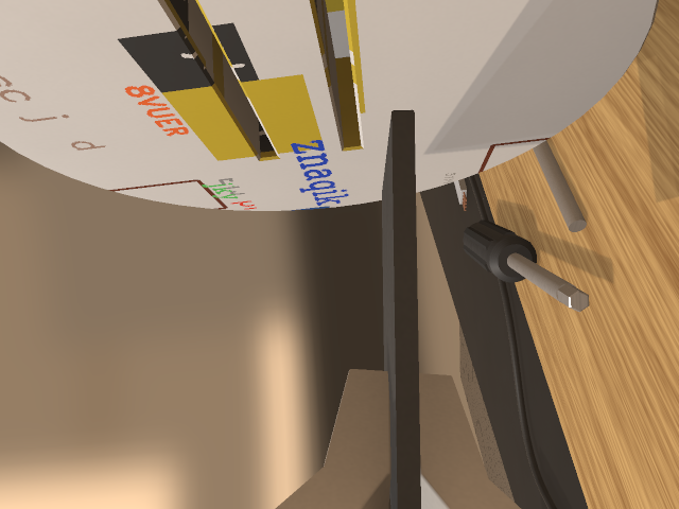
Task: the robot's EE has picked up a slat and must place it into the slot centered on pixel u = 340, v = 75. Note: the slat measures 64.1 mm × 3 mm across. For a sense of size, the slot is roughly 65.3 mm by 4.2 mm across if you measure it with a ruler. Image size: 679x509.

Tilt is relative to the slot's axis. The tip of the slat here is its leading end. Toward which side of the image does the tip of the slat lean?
Right
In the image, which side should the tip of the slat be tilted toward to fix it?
Left
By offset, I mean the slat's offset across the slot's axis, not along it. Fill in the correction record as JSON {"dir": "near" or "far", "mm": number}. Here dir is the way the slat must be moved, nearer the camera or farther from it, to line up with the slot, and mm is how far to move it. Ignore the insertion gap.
{"dir": "near", "mm": 10.3}
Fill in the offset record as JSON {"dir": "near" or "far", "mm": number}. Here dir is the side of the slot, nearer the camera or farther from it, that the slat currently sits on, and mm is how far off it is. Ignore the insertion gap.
{"dir": "far", "mm": 10.3}
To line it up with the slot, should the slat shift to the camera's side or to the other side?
the camera's side
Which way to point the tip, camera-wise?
Away from the camera.
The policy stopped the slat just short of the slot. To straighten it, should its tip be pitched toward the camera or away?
Its tip should be pitched away from the camera.
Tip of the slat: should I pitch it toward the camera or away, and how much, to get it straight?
Away, 9°
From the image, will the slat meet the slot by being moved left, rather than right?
Yes
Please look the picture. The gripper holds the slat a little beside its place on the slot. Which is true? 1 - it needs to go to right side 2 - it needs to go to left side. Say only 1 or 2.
2
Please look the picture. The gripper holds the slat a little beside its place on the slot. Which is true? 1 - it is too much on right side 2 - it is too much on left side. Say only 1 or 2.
1
